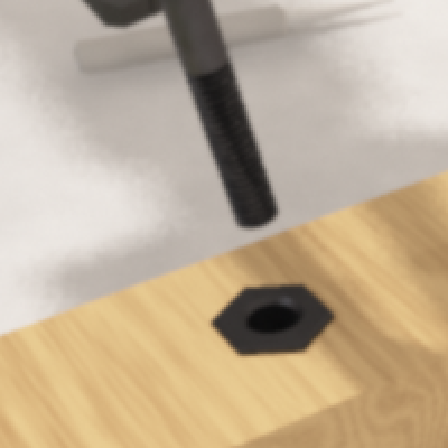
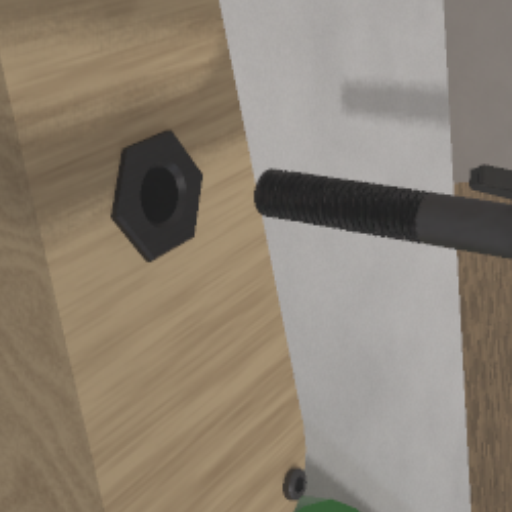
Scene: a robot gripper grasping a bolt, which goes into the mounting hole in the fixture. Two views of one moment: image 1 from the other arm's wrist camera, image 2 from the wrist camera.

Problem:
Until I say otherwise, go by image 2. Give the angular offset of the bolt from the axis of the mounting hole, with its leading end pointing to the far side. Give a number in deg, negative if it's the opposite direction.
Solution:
+1
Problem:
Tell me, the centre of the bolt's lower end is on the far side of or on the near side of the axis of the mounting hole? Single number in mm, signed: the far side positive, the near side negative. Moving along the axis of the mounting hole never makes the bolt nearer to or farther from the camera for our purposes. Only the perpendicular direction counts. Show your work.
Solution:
Image 2: leading end at (268, 192), mounting hole at (164, 194)
Image 1: leading end at (257, 217), mounting hole at (272, 314)
Let g be the gap along the axis, d the offset away from image 2's camera, and s the offset downward in image 2
s ≈ 0.2 mm
In image 2 it looks 12.1 mm out along the axis: 0.76 g + 0.65 d = 12.1
In image 1 it looks 12.7 mm out along the axis: 0.81 g - 0.58 d - 0.06 s = 12.7
Solving: g = 15.8 mm, d = 0.1 mm
So: +0.1
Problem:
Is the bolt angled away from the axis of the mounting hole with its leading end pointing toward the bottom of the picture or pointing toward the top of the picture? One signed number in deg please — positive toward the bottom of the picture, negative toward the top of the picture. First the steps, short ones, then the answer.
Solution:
Leading end at (268, 192)
30 mm back along its center line: (489, 227)
If it were straight, that would be at (493, 183)
The difference has a component of 44.4 px toward the bottom of the picture
At about 9.21 px/mm, that's 44.4 / 9.21 = 4.8 mm
Its rear end leans asin(4.8 / 30) = 9° that way, so its leading end points toward the top of the picture
So: -9
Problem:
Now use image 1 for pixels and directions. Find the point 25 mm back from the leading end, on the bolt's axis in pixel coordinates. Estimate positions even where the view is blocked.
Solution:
(199, 43)
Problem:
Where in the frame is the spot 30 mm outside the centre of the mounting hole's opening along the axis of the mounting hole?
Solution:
(245, 118)
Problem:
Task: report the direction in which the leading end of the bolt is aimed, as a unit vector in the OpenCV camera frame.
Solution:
[0.20, 0.73, 0.65]
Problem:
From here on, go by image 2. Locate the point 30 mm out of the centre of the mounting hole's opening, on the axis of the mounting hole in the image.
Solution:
(367, 186)
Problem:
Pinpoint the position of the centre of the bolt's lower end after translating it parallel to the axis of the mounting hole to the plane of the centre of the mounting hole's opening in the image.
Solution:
(165, 196)
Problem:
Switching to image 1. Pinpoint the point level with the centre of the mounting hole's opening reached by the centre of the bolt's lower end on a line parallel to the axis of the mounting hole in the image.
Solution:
(270, 315)
